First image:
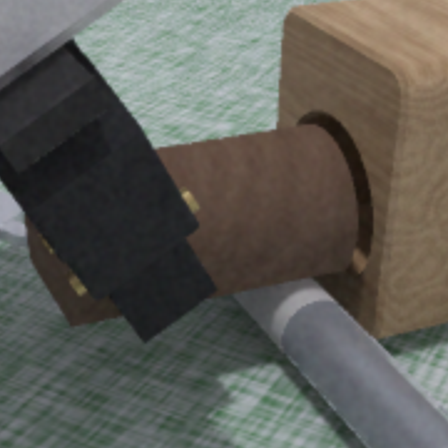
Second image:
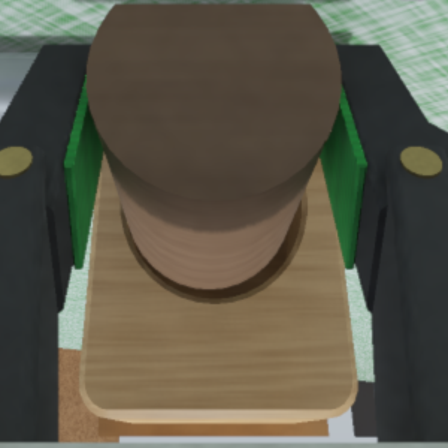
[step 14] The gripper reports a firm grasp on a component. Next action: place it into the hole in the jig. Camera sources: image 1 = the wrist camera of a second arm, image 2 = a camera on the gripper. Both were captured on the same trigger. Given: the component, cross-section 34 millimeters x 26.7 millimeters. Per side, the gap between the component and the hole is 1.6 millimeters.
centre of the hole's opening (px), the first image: (325,199)
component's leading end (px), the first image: (317,202)
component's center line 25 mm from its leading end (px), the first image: (212,221)
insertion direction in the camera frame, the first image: [0.92, -0.19, 0.33]
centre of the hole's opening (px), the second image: (213,197)
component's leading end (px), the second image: (208,195)
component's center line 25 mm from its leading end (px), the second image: (209,155)
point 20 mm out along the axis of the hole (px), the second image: (215,167)
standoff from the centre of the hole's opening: 0.28 cm
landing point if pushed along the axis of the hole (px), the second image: (208,199)
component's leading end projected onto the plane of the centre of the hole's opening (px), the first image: (328,200)

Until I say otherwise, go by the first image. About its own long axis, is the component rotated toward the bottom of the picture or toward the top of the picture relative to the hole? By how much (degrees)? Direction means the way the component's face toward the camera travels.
0 degrees

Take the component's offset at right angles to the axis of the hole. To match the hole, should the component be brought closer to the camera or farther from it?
Farther

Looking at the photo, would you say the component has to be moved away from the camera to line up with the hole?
Yes
